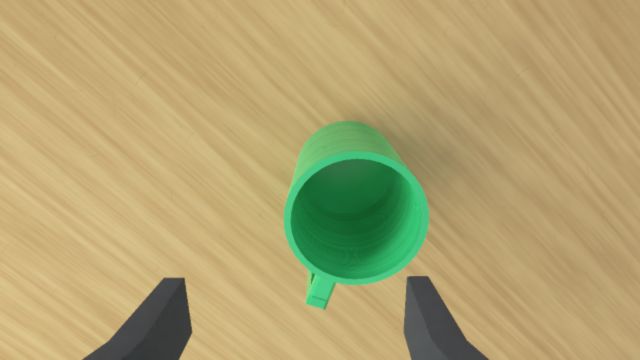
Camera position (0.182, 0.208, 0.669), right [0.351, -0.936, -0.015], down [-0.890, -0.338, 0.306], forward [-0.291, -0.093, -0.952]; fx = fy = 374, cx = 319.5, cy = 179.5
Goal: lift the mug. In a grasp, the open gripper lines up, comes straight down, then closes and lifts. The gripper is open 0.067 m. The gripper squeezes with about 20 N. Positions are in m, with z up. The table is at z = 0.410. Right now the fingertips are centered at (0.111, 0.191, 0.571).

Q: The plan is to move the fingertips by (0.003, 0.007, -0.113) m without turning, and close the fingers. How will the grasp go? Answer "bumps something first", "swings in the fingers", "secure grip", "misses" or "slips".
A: secure grip

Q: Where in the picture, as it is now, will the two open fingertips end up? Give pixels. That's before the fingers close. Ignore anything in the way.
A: (244, 179) and (357, 178)

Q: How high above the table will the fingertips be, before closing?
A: 0.048 m

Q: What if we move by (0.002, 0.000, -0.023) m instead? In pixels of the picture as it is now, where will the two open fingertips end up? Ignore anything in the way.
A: (211, 262) and (395, 261)

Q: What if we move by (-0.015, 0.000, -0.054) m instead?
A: (221, 258) and (367, 258)

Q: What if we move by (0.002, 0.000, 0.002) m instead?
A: (188, 303) and (409, 302)
